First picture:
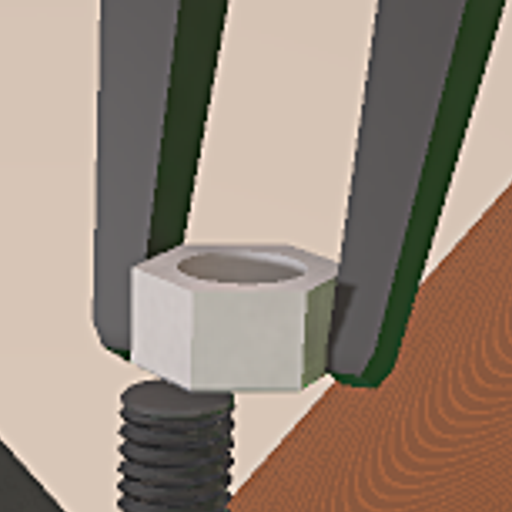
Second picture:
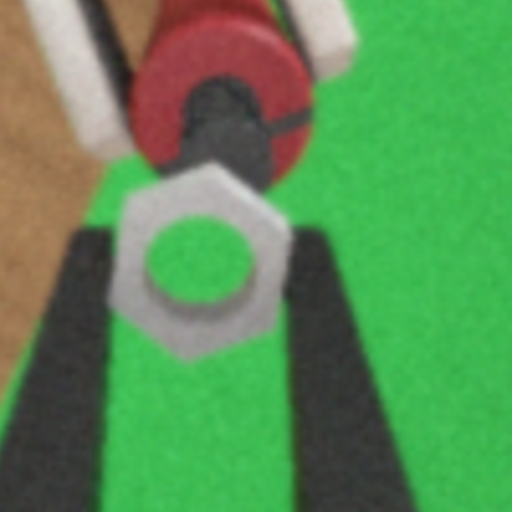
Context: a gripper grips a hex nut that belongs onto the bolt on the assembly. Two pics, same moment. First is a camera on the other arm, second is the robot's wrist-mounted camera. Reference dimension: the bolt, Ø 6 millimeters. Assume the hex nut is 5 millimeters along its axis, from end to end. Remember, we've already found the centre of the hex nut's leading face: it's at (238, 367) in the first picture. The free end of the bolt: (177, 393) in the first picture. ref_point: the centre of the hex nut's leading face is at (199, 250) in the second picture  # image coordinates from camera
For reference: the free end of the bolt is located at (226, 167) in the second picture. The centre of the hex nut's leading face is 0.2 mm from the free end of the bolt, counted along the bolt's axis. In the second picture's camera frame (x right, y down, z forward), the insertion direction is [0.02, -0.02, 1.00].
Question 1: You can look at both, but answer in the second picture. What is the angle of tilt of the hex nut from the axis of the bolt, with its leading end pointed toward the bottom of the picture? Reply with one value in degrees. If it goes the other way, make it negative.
0
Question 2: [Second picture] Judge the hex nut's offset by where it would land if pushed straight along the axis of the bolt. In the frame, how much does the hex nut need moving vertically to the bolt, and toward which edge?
5.1 mm, toward the top edge
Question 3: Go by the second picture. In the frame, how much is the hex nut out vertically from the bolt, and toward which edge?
5.1 mm, toward the bottom edge
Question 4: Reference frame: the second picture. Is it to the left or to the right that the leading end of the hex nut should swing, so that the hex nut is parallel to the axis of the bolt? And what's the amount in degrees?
0 degrees
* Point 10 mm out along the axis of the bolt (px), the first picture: (183, 188)
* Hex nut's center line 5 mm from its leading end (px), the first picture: (242, 269)
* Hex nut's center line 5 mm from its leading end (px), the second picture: (199, 271)
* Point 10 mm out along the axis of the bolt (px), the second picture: (229, 202)
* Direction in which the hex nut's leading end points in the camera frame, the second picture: [0.02, -0.02, 1.00]
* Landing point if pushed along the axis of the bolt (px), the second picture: (199, 249)
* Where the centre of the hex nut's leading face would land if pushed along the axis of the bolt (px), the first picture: (238, 370)
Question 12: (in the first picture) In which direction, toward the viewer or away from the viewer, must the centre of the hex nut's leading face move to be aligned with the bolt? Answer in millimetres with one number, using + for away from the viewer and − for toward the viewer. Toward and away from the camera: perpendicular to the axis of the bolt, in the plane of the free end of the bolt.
-4.4
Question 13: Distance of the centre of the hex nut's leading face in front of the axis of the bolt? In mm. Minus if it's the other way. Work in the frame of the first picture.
-4.4
